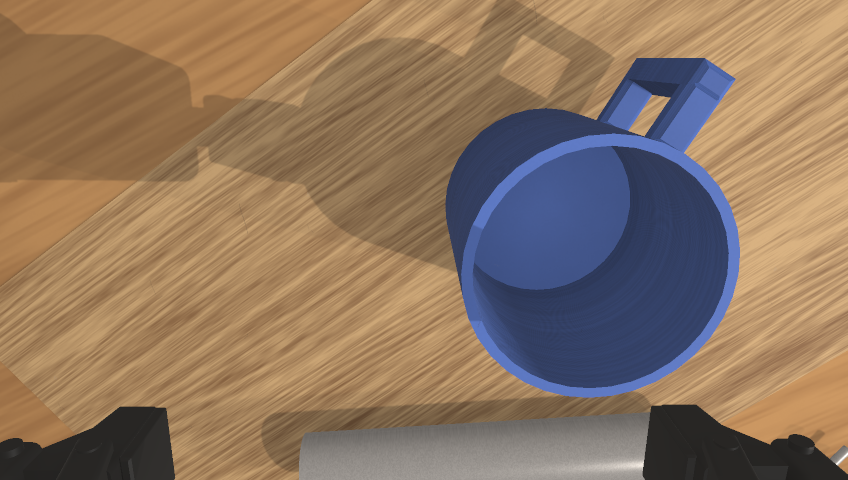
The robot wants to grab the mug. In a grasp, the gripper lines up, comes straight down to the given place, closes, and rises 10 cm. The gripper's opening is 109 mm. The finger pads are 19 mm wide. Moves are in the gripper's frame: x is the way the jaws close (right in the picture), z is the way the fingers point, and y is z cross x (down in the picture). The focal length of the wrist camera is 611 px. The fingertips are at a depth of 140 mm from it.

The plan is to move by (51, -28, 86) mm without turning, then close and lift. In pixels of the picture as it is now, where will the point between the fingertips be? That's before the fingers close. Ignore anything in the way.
(555, 226)

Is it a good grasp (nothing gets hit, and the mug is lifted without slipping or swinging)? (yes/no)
yes

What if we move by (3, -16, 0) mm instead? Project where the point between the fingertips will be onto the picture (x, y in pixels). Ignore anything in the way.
(424, 380)
